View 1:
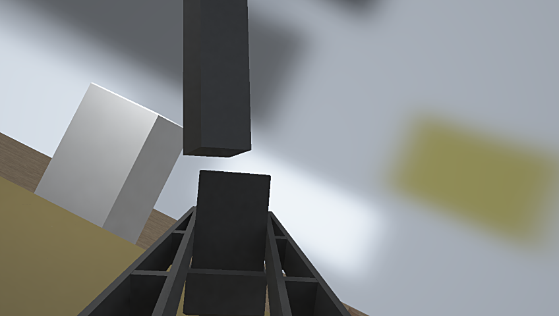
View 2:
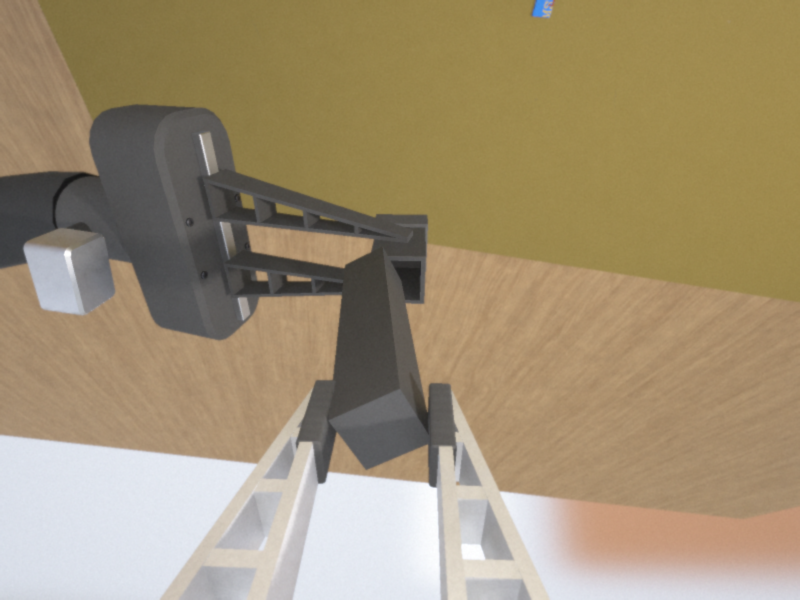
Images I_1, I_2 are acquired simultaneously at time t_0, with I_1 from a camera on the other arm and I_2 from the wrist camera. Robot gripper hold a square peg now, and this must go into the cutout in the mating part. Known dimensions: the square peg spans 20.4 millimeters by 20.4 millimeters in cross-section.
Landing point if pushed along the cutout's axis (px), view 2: (374, 266)
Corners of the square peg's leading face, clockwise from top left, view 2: (344, 264), (382, 246), (401, 280), (364, 298)
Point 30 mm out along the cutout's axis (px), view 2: (395, 313)
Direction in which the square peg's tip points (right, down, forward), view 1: [0.04, 0.99, -0.15]
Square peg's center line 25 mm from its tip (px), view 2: (374, 294)
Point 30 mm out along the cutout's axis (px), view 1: (241, 103)

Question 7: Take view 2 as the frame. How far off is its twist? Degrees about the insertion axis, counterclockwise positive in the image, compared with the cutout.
+26

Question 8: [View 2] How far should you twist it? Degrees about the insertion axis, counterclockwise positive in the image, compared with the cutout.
-26

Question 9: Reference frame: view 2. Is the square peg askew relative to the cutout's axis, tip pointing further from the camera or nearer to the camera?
Further

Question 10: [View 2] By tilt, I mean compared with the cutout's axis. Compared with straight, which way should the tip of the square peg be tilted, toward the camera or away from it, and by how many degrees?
Toward the camera, 7°
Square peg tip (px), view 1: (216, 152)

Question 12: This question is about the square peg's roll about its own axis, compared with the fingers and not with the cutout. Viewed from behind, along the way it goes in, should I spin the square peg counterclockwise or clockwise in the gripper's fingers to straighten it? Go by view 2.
clockwise

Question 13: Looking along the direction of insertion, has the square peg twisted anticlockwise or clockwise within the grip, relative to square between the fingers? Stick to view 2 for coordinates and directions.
anticlockwise

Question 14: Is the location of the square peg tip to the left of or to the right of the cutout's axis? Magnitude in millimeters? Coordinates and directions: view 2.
13 mm left

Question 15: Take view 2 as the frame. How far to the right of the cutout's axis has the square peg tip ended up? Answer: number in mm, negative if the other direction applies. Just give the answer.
-13
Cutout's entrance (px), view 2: (398, 280)
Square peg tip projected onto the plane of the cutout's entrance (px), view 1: (214, 170)

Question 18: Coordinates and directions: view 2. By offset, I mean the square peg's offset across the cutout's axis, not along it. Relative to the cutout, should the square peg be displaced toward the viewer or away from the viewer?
Away from the viewer
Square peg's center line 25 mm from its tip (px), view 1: (215, 92)
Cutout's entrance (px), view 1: (235, 172)

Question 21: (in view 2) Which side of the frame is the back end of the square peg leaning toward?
Right

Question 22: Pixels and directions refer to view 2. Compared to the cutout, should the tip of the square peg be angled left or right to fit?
Right.
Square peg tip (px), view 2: (373, 272)
